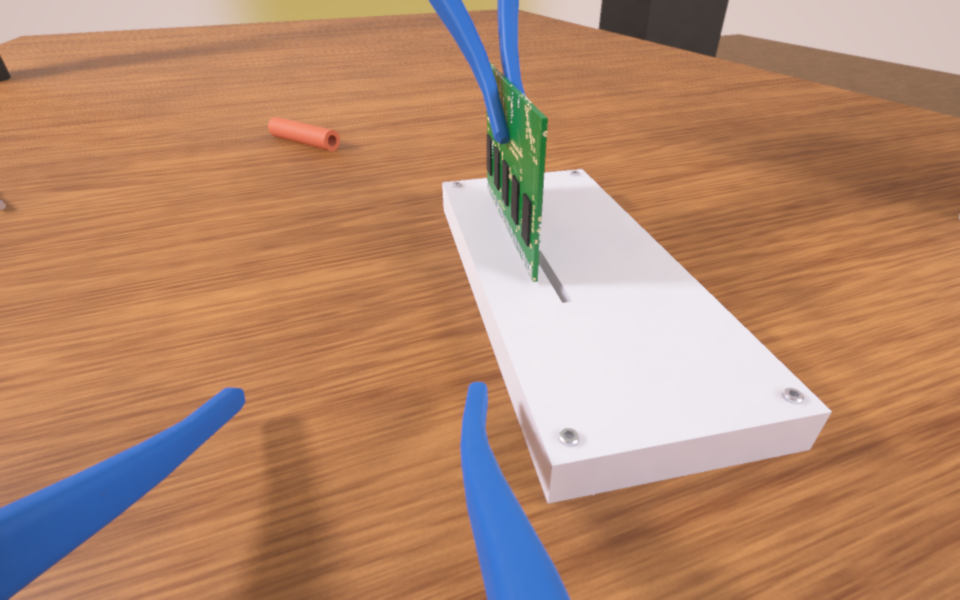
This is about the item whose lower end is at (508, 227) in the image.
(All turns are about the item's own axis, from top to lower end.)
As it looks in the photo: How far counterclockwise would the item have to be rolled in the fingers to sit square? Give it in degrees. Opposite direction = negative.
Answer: 2
